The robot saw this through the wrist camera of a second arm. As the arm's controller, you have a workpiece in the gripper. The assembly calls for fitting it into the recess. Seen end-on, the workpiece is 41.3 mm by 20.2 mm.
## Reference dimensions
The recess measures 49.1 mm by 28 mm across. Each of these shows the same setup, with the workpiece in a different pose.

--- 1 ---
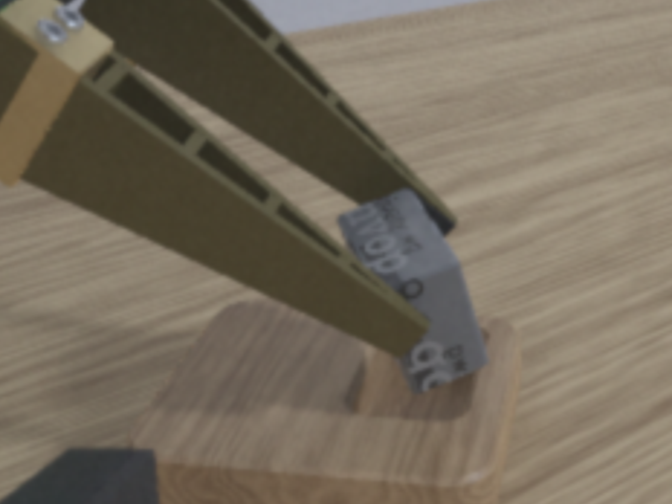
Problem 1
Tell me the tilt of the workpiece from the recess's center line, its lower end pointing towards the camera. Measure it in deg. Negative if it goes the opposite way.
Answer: -8
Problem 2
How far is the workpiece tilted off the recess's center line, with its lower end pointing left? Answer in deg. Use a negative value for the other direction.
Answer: -15
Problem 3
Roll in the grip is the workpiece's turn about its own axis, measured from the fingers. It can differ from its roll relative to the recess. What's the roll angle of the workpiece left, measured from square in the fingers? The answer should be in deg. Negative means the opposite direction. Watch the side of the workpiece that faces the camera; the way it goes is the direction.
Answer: -25
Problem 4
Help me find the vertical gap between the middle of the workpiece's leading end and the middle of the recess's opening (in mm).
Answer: 13

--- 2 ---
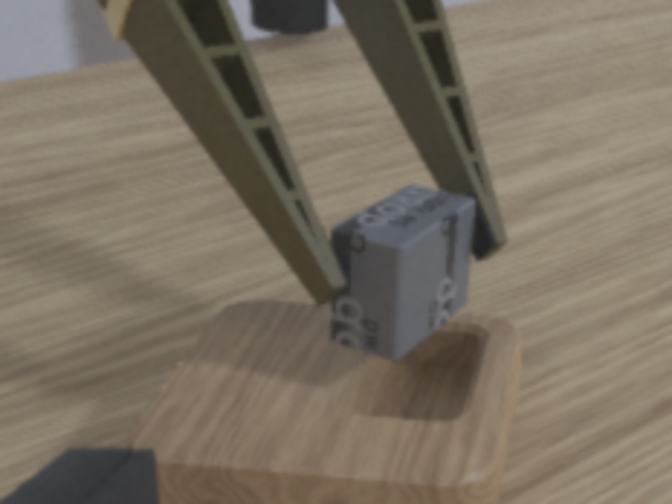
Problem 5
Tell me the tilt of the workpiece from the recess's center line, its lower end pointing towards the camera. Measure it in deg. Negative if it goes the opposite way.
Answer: +1
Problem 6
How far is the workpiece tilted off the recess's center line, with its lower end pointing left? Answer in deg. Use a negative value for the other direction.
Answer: +4
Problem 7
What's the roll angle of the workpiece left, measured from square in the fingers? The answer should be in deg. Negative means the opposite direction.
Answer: -26
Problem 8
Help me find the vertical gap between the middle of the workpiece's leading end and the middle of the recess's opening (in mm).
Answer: 11

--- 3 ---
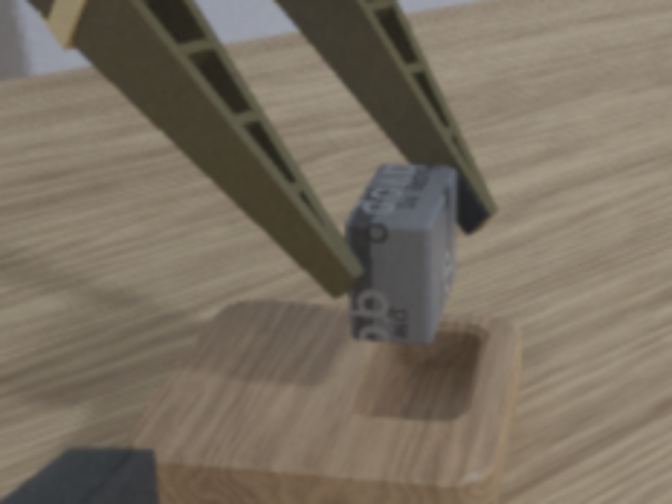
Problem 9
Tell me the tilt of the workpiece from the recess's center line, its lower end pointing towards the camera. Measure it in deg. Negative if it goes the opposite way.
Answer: 0
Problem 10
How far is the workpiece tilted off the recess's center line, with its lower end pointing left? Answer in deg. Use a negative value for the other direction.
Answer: 0
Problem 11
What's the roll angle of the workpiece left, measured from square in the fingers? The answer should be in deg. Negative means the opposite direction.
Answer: -31
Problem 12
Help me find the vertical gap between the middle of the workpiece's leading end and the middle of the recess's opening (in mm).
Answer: 18

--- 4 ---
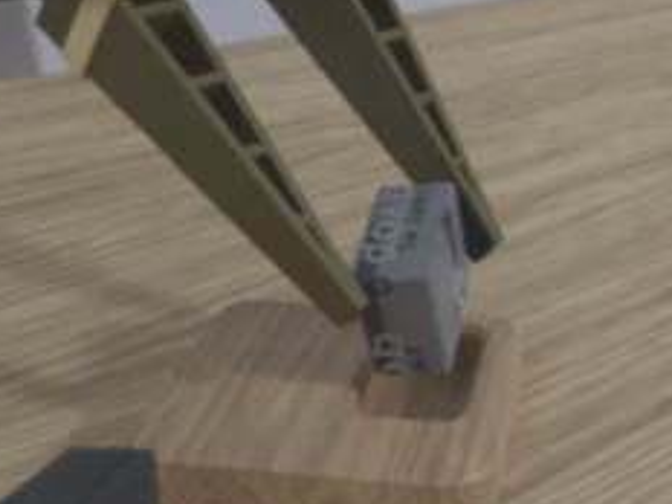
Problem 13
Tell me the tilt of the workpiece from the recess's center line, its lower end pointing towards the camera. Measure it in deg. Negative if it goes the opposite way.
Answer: -11
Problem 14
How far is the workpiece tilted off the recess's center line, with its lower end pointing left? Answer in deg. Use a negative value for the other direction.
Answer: -9
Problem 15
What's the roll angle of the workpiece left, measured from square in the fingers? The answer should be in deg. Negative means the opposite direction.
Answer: -32
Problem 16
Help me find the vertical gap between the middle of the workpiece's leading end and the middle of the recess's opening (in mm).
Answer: 10

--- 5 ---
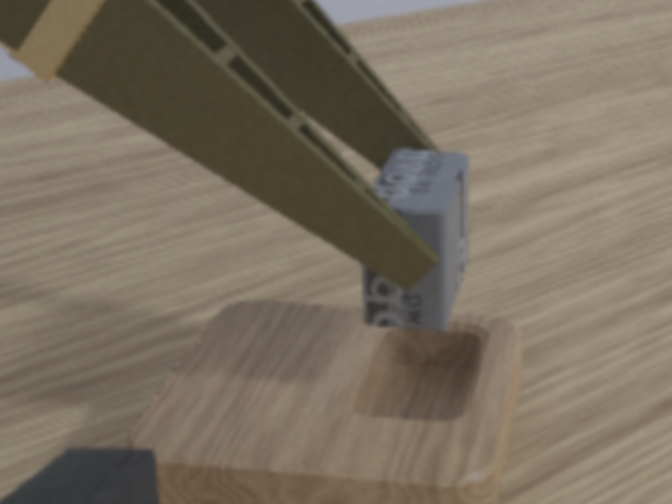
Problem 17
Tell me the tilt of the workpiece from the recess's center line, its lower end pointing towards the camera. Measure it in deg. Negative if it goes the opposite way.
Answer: 0
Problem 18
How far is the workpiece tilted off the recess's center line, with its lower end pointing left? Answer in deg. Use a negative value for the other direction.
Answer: 0
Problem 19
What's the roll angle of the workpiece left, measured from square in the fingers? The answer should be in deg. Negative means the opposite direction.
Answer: 0
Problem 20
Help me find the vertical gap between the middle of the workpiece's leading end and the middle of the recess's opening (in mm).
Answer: 21

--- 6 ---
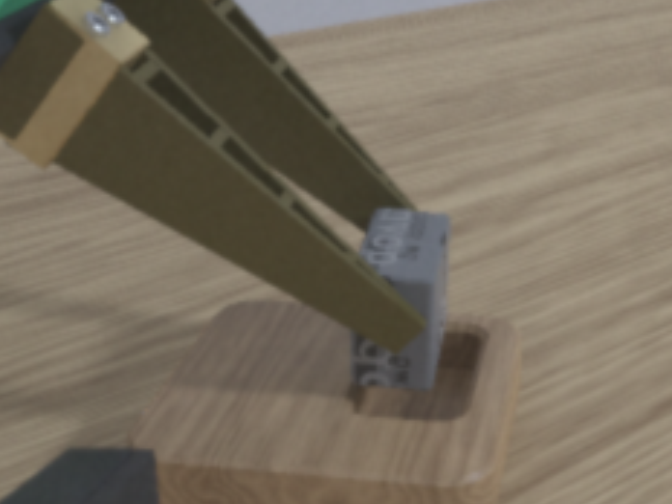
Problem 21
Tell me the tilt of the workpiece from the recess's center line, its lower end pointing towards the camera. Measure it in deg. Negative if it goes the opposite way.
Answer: -1
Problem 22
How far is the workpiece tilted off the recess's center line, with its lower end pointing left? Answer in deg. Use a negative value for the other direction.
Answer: +2
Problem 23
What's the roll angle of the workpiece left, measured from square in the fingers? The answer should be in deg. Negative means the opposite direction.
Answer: 0
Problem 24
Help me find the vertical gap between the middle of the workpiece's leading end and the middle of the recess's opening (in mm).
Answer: 5

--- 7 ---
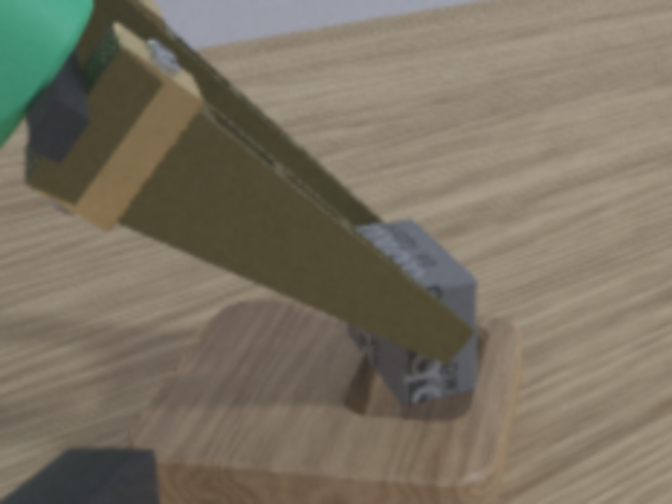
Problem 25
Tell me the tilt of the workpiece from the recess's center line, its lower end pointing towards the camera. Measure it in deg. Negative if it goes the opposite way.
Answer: 0
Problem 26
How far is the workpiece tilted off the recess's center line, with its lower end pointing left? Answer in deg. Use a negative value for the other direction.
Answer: 0
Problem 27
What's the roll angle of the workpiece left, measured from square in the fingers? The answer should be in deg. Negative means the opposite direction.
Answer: -6
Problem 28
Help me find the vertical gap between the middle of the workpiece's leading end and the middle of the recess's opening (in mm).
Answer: 4
